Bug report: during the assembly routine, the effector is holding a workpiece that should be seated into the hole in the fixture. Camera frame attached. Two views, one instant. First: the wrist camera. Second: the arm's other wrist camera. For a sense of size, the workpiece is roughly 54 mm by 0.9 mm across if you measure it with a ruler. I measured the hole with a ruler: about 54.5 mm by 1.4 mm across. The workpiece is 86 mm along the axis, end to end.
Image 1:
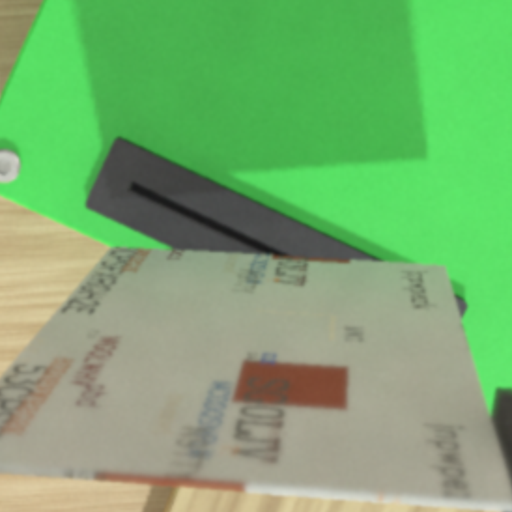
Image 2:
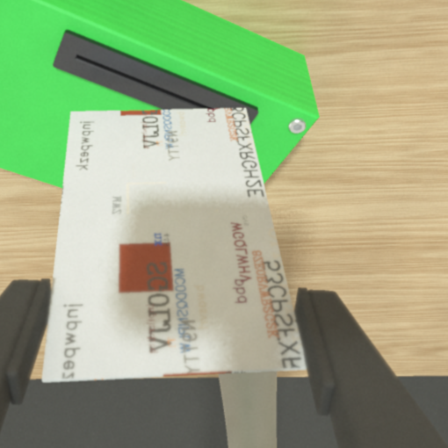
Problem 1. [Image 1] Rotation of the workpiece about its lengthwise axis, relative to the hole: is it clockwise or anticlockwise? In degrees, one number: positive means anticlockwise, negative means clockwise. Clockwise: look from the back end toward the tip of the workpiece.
24
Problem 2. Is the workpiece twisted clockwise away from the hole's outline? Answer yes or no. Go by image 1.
No
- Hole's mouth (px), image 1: (277, 255)
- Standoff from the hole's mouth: 8.4 mm
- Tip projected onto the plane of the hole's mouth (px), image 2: (160, 94)
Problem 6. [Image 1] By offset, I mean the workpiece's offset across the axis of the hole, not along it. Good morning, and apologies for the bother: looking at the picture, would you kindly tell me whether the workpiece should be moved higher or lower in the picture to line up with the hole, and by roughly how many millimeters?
Lower, by 1.8 mm
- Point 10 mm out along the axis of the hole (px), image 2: (157, 109)
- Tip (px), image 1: (276, 258)
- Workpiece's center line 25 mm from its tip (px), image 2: (162, 166)
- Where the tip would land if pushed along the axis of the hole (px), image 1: (275, 245)
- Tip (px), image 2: (159, 110)
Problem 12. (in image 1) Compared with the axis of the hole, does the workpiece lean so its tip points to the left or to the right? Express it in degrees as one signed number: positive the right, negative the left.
5
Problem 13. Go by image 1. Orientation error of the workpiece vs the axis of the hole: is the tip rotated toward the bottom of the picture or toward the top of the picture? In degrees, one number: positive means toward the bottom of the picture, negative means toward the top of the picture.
1
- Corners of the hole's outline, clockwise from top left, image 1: (138, 186), (417, 317), (414, 324), (134, 193)
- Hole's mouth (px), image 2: (158, 89)
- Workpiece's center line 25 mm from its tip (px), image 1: (264, 300)
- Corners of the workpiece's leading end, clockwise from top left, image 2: (75, 111), (241, 107), (241, 110), (75, 113)
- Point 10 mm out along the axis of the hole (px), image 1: (279, 271)
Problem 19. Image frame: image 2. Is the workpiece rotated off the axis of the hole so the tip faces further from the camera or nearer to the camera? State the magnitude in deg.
0°
